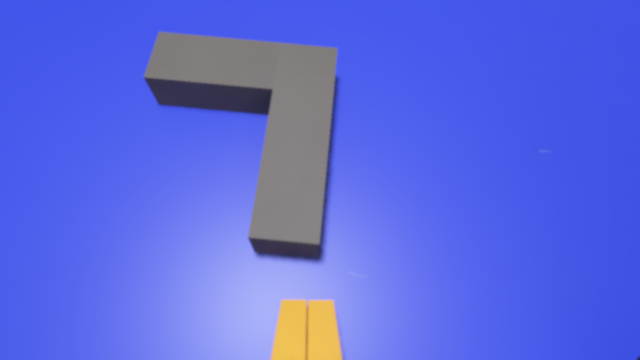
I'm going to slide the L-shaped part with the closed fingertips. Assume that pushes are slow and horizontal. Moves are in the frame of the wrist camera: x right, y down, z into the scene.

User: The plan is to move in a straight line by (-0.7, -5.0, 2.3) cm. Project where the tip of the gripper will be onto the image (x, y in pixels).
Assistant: (291, 156)

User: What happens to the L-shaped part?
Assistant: It slides, and turns counterclockwise by about 5° (seen from above).
